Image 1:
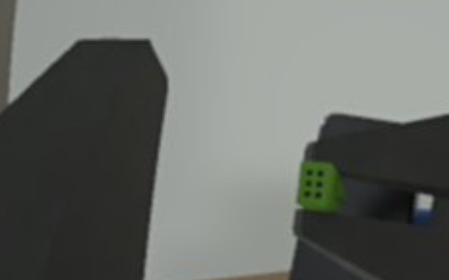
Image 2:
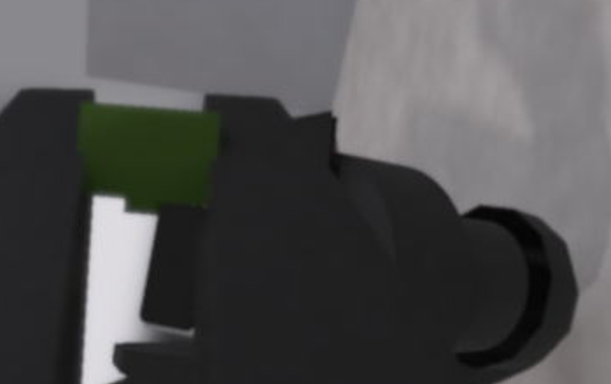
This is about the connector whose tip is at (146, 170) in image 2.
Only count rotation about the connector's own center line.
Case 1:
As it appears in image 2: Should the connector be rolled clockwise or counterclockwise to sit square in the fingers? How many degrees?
counterclockwise, 2°

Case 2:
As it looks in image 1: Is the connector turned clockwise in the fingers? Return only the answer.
no

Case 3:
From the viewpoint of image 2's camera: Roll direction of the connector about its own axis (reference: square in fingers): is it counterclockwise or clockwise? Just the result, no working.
clockwise
